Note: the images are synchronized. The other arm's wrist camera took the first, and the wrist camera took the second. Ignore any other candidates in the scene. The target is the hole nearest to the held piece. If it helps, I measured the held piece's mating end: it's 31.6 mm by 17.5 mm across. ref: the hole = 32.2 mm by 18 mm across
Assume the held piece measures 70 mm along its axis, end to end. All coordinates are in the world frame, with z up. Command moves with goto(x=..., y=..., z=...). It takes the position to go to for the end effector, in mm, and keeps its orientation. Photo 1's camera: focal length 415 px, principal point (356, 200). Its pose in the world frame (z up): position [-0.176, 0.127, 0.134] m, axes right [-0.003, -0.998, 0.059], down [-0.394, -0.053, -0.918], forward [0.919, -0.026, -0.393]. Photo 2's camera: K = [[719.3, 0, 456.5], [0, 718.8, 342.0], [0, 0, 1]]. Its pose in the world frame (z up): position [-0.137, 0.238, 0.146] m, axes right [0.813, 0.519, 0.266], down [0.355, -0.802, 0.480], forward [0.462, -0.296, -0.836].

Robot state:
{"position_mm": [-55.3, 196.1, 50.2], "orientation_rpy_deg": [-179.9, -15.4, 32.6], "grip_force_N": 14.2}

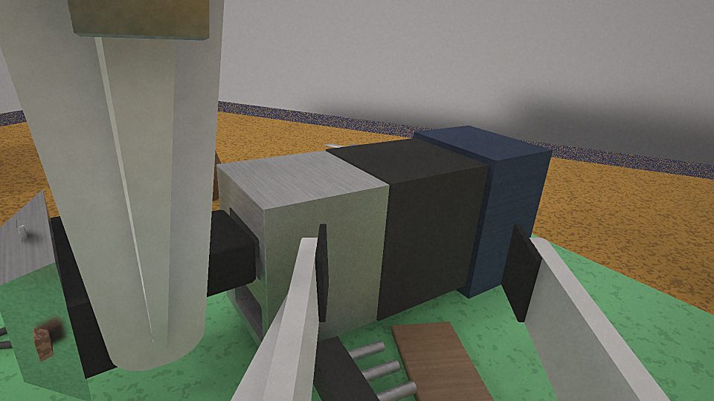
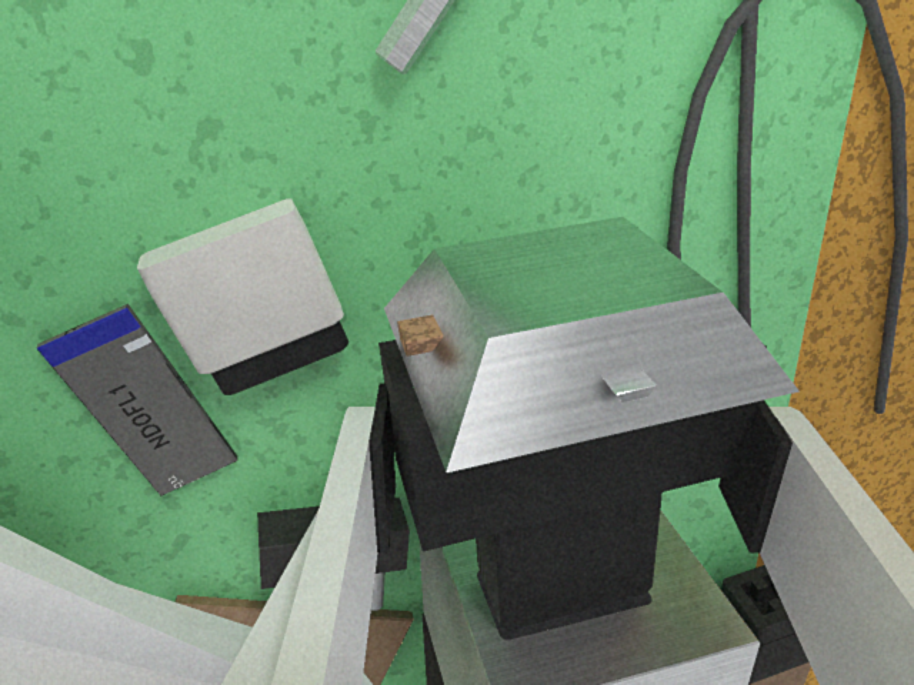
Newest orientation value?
[-179.9, -15.4, 32.6]
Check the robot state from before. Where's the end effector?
[-55.3, 196.1, 50.2]
